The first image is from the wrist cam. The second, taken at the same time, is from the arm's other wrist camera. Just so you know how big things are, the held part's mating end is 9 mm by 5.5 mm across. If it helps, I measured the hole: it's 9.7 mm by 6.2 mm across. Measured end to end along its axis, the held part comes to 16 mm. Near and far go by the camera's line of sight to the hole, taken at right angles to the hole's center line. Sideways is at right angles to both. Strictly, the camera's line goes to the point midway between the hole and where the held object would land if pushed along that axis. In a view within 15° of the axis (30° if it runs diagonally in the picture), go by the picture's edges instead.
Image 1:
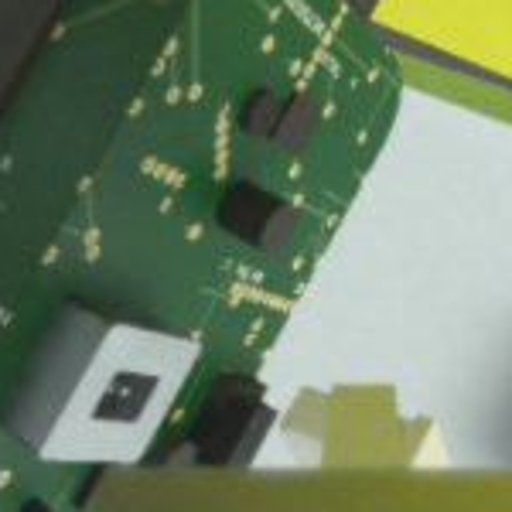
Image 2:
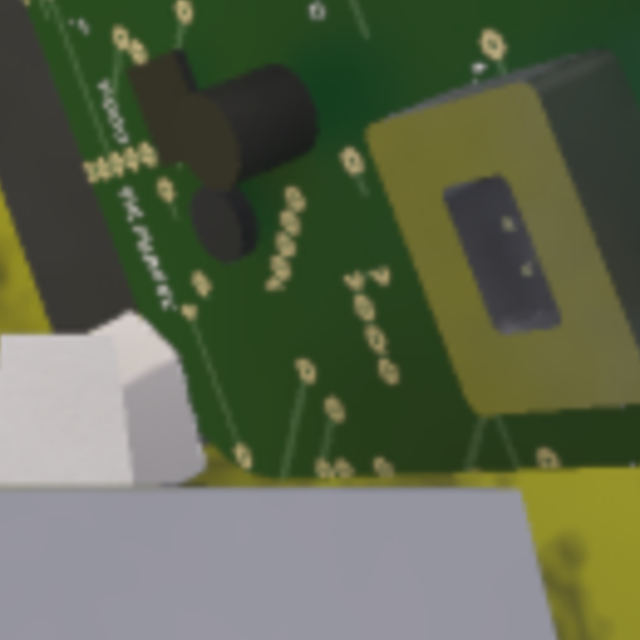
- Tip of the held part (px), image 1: (300, 428)
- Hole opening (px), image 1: (126, 397)
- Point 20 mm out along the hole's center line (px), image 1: (259, 492)
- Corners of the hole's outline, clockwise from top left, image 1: (116, 369), (162, 376), (136, 423), (88, 419)
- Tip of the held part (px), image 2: (170, 388)
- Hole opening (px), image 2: (500, 255)
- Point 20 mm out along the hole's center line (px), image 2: (255, 378)
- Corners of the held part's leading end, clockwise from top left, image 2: (132, 306), (179, 351), (209, 471), (162, 423)
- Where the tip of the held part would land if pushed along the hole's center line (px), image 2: (417, 267)
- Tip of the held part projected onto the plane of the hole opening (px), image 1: (162, 335)

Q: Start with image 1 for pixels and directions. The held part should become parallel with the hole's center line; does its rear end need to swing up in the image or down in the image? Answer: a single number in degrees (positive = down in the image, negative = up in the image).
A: +12

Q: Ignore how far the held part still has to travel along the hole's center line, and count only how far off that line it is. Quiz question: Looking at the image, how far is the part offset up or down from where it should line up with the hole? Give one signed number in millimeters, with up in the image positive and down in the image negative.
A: +7.8 mm

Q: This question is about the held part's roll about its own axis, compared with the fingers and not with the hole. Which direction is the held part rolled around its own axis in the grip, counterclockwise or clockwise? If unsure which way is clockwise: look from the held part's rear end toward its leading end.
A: Counterclockwise

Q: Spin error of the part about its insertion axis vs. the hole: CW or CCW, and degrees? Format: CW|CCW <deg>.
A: CW 30

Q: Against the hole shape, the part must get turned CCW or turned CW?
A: CCW

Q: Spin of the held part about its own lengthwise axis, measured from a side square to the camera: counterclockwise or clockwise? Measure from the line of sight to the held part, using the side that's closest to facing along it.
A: Clockwise

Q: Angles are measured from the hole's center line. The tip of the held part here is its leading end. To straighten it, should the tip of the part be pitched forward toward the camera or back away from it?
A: The tip should be pitched forward toward the camera.

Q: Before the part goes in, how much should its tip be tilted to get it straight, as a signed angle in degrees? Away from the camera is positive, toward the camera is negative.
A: -8°

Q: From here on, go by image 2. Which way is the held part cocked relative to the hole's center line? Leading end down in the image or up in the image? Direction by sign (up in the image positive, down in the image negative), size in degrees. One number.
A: +3

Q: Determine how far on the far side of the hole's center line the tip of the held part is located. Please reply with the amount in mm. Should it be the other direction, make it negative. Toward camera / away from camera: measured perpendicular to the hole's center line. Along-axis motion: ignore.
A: +7.8

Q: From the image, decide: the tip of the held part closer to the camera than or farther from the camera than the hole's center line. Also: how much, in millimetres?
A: Farther, 7.8 mm
